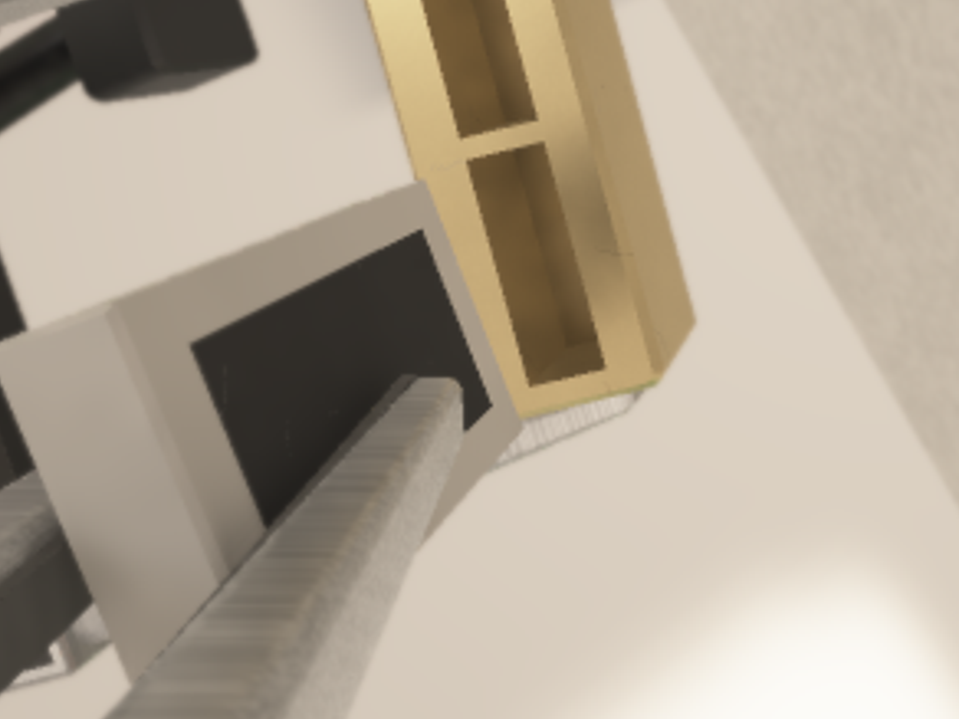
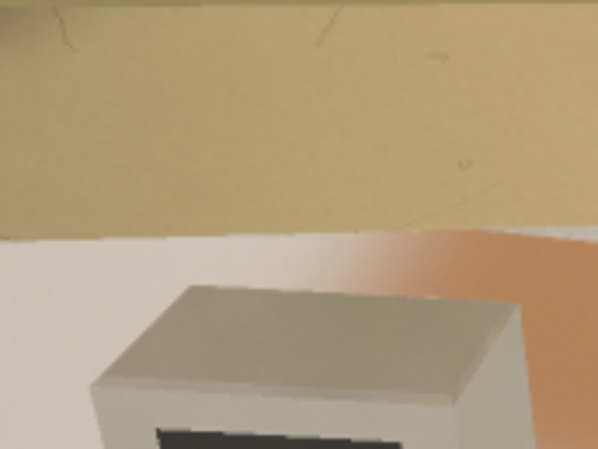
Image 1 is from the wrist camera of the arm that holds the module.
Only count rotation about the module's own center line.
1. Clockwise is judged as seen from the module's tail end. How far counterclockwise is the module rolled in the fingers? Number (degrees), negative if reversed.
21
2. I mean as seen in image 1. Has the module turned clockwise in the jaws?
No
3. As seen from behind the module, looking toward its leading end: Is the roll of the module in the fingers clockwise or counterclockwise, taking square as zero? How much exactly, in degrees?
Counterclockwise, 21°
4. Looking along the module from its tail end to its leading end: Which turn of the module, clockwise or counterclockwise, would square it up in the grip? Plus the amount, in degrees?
Clockwise, 21°
